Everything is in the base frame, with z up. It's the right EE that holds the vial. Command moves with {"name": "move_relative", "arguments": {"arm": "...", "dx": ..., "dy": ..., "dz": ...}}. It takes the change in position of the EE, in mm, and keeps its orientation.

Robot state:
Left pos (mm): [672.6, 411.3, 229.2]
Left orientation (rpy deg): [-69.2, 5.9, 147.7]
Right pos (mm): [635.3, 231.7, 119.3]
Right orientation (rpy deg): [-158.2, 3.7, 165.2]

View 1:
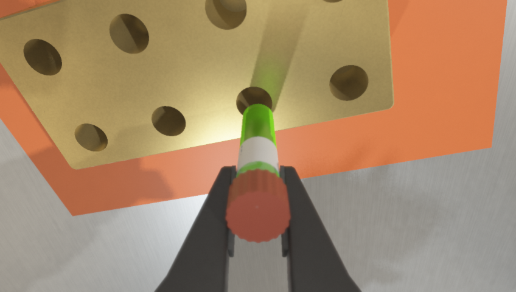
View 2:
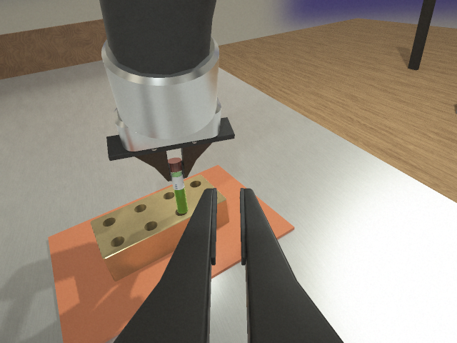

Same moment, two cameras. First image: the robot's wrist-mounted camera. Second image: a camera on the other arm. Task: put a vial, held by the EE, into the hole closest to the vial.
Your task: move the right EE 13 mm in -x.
{"name": "move_relative", "arguments": {"arm": "right", "dx": -13.0, "dy": 0.0, "dz": 0.0}}
